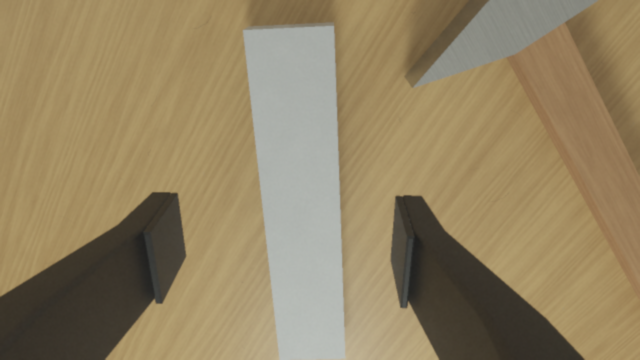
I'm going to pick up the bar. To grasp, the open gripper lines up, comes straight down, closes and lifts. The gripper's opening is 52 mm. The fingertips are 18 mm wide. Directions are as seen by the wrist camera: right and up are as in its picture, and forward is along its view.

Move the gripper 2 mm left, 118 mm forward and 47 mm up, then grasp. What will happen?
It's held firmly, and lifts cleanly.
